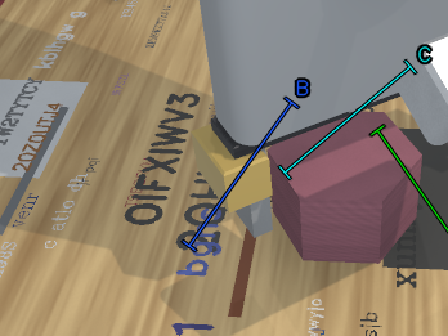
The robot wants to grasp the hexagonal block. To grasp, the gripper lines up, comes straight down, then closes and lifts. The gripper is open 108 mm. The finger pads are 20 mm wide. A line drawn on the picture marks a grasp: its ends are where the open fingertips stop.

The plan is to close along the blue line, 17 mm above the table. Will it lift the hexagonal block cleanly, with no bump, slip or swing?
No.
